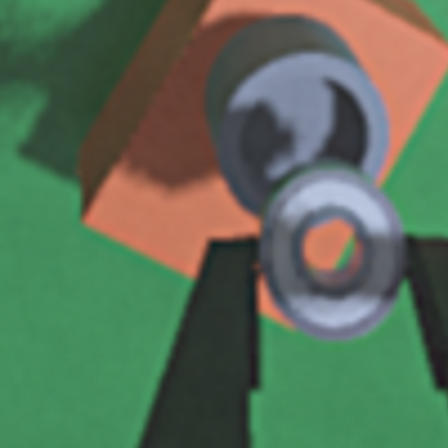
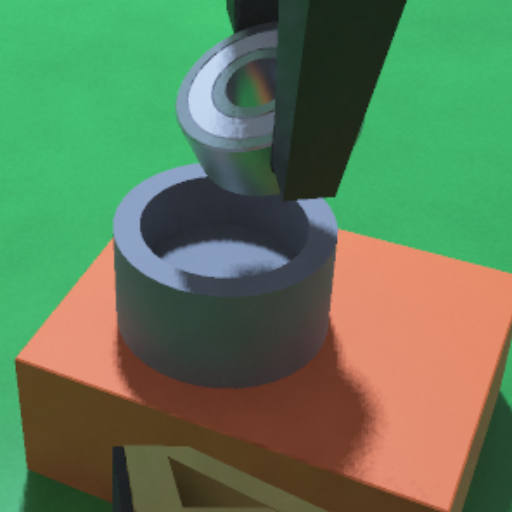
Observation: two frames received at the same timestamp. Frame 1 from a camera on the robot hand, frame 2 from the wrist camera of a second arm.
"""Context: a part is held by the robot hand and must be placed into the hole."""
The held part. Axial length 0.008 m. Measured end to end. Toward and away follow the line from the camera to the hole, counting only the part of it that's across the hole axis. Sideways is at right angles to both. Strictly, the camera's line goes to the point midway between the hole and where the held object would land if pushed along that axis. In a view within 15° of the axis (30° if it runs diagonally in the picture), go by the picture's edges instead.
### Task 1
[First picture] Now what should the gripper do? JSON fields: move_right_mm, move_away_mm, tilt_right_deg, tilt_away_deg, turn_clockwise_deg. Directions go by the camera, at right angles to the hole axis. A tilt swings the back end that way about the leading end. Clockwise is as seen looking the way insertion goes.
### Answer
{"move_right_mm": 2.5, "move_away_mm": -5.3, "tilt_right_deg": 0, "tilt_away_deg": 25, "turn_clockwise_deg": 0}
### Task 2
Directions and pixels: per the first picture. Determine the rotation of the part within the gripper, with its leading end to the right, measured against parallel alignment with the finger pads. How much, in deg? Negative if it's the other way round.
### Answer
0
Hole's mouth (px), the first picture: (305, 141)
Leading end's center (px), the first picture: (326, 238)
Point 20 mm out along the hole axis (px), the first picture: (343, 229)
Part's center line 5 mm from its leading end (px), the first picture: (330, 247)
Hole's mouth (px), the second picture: (223, 223)
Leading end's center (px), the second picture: (279, 128)
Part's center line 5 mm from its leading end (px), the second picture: (265, 98)
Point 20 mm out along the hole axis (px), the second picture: (228, 76)
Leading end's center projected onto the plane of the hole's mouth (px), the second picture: (273, 221)
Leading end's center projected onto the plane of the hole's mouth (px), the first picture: (303, 181)
